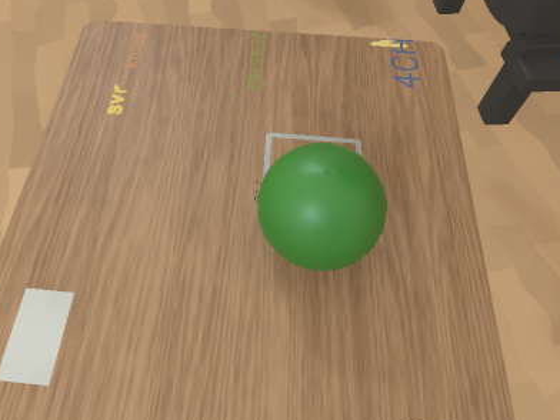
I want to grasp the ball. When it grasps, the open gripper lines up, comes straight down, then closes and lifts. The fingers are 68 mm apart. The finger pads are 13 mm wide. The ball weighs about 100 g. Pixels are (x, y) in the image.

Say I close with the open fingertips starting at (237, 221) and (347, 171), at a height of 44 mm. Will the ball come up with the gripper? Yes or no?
No
